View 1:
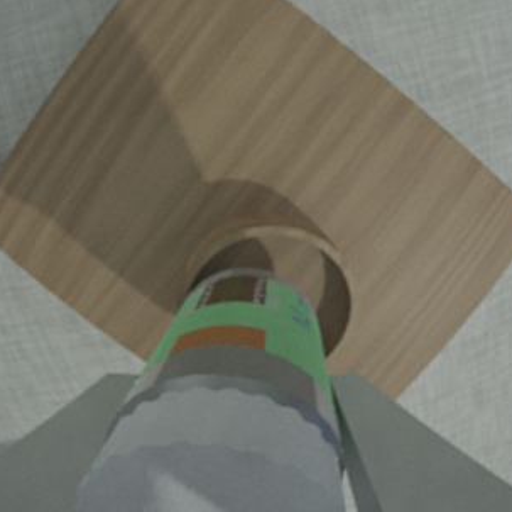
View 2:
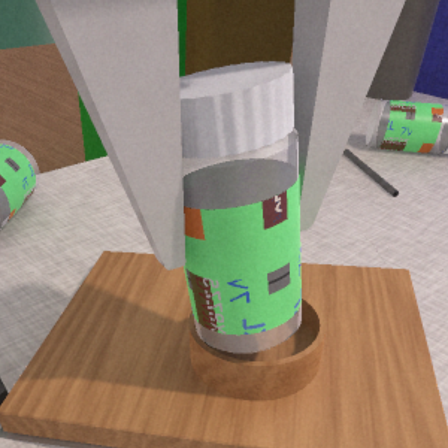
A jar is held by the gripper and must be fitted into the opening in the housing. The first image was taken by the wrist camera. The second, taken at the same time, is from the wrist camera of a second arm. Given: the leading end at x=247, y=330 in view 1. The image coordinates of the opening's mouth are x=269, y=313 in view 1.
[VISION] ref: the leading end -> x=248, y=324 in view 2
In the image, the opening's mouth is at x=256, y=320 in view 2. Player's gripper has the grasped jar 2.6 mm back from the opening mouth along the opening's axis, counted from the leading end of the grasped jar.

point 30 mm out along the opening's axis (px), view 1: x=280, y=379
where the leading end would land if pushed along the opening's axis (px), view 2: x=247, y=330
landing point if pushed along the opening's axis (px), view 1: x=247, y=325
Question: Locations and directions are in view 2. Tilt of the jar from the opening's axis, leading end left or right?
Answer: right
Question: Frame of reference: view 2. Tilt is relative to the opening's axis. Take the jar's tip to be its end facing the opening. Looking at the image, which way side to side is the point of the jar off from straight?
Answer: Right
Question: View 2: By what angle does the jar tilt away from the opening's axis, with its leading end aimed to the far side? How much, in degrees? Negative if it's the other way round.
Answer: -1
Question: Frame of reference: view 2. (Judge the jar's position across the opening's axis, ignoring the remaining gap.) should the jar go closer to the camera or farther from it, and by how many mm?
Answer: farther from the camera, 5.8 mm
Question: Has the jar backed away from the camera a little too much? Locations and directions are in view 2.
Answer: No
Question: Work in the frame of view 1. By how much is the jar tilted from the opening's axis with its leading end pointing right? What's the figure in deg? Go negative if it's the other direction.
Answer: 5
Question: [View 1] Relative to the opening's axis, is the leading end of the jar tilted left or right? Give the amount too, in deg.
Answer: right, 5°
